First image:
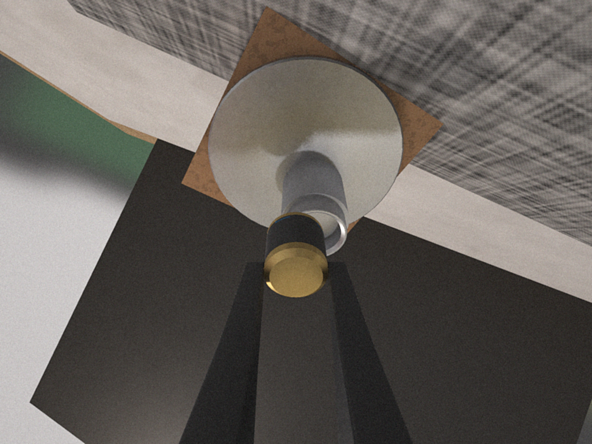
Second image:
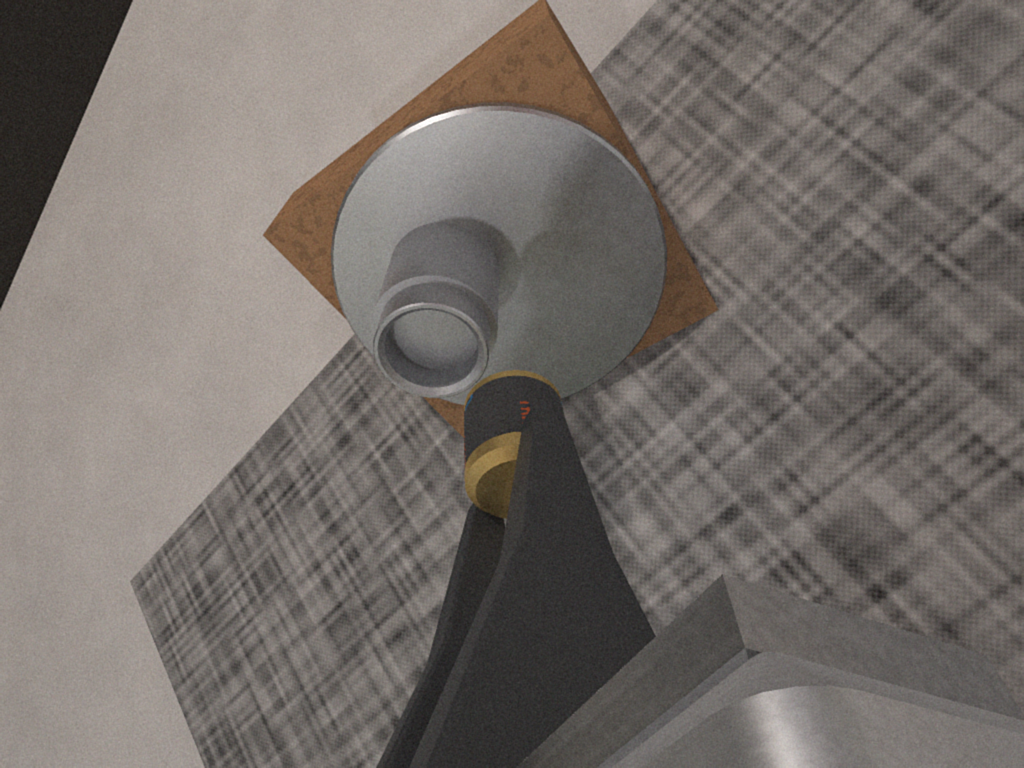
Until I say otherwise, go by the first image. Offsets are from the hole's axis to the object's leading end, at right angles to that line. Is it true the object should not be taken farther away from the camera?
No
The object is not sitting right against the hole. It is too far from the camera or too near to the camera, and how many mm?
Too near to the camera, by 19 mm.
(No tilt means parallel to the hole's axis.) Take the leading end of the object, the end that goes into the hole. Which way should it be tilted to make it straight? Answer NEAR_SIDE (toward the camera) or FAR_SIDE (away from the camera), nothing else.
NEAR_SIDE
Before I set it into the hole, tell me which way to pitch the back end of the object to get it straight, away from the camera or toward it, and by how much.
Away from the camera by 4°
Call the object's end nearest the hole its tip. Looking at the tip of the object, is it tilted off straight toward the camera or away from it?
Away
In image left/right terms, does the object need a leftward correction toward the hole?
No
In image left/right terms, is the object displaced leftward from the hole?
Yes
